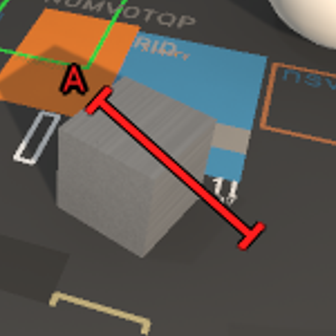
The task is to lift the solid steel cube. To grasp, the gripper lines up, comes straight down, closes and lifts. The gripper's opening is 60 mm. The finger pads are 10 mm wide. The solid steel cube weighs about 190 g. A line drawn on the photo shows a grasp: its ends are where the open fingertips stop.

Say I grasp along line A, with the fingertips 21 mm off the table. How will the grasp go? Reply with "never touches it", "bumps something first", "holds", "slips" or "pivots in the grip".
holds
